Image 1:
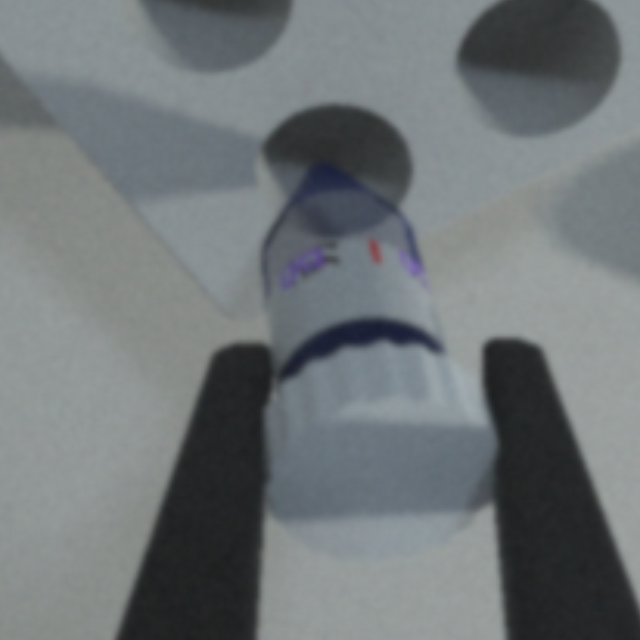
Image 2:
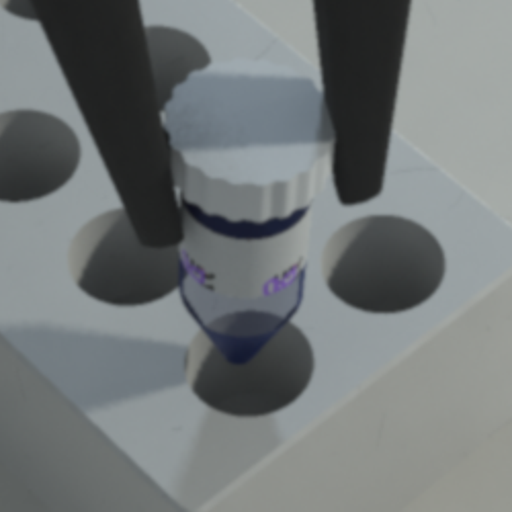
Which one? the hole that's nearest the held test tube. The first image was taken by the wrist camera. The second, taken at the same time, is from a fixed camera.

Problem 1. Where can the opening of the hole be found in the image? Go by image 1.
(334, 173)

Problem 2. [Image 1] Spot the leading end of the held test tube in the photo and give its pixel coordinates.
(322, 177)

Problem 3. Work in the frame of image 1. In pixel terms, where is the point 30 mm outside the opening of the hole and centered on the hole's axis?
(345, 328)

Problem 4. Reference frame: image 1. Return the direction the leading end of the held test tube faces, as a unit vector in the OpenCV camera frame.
[-0.12, -0.67, 0.73]

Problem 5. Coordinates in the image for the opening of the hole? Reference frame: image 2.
(249, 362)

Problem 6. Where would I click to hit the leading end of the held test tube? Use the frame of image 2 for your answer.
(238, 353)

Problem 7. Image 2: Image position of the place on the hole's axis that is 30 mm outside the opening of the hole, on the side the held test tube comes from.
(240, 241)

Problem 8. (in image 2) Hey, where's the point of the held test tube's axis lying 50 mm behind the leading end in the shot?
(249, 130)

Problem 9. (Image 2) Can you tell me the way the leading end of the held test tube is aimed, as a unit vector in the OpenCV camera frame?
[-0.11, 0.57, 0.81]

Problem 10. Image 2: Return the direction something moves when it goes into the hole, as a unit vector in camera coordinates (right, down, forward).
[-0.04, 0.55, 0.83]

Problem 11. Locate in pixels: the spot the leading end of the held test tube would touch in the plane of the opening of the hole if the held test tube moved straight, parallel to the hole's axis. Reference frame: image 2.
(238, 360)

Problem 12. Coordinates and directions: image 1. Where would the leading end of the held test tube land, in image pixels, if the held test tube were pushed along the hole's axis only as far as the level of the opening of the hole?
(322, 168)

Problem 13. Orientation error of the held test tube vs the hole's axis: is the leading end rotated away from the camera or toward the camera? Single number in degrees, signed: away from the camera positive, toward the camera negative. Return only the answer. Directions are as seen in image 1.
0.0

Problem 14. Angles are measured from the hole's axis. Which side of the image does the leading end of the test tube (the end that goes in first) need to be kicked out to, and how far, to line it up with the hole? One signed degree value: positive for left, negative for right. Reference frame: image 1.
-4.5°

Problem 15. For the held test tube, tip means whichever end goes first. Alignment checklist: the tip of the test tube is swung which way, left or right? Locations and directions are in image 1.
left

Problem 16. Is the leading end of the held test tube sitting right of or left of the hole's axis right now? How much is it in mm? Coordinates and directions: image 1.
left, 1.5 mm

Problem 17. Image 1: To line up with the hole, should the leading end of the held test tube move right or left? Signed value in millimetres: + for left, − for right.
-1.5
